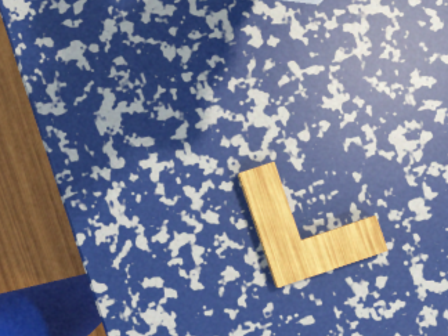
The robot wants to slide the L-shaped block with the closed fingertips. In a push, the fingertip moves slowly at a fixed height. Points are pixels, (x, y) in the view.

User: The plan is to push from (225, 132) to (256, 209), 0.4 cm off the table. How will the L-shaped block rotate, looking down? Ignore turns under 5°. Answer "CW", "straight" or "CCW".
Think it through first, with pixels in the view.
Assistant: In the view, it goes mostly down.
The center of mass is at (301, 233).
The push's line passes left of the center of mass.
Pushing down, left of the center of mass, turns it counterclockwise.
Answer: CCW
